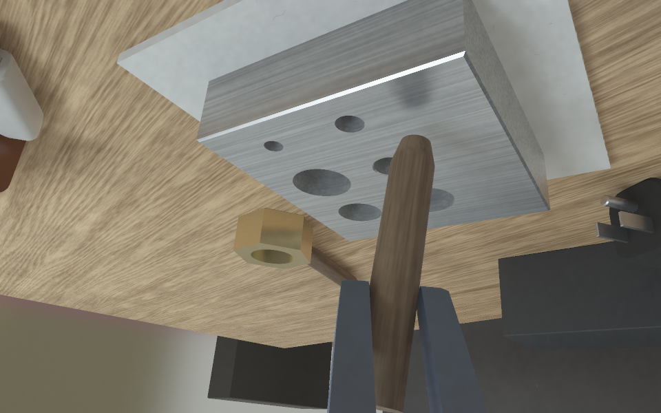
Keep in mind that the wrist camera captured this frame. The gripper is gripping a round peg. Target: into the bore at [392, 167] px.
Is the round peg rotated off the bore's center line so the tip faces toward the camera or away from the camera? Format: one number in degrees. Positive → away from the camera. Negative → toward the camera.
+1
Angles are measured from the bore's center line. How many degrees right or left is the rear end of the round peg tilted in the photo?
7° left.
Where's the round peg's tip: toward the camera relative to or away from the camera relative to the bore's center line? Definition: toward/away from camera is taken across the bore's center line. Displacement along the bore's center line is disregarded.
toward
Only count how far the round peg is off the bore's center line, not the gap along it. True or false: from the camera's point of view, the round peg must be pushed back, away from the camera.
True
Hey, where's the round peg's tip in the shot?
(415, 143)
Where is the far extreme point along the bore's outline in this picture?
(392, 176)
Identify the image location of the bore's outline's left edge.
(373, 167)
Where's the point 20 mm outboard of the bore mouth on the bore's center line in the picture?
(391, 223)
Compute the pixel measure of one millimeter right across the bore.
3.1
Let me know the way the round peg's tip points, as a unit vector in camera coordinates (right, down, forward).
[0.20, -0.89, 0.41]
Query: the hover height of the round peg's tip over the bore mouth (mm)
7.0
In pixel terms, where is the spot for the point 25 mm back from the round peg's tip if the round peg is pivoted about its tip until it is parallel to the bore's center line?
(415, 227)
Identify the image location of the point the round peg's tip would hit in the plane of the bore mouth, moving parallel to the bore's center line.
(415, 121)
